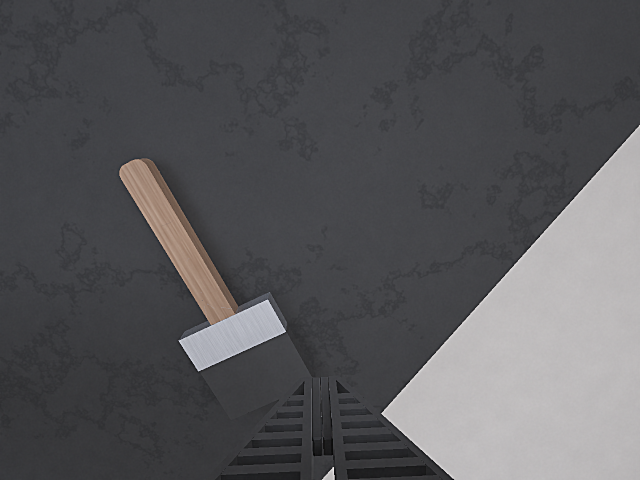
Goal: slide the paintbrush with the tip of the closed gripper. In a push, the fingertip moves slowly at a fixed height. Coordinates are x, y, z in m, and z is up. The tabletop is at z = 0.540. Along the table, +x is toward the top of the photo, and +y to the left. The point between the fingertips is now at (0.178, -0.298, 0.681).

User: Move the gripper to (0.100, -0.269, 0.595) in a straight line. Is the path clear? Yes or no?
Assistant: Yes
